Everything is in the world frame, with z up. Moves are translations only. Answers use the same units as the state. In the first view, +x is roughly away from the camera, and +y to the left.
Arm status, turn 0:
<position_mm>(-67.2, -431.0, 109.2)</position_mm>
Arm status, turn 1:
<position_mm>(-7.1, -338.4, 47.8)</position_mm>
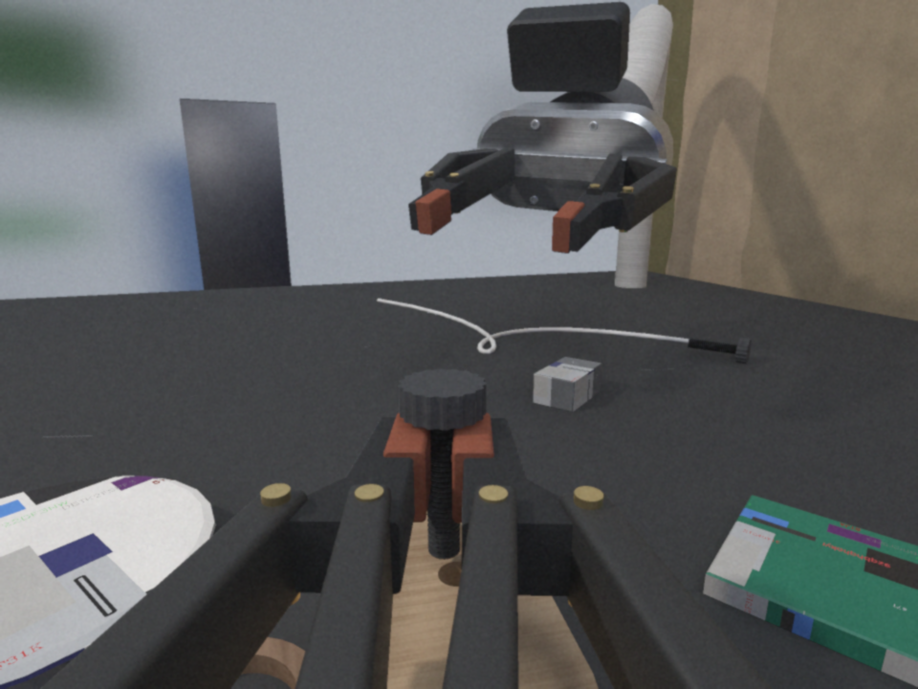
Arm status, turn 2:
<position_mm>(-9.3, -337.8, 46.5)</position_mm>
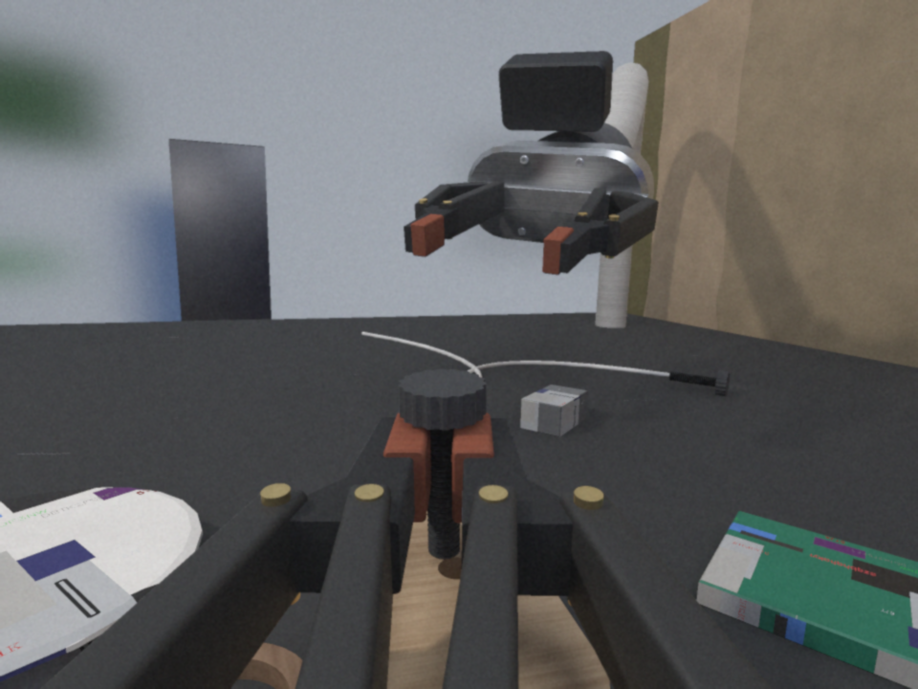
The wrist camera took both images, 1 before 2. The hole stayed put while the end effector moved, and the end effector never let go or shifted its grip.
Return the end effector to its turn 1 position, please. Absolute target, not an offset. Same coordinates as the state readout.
(-7.1, -338.4, 47.8)
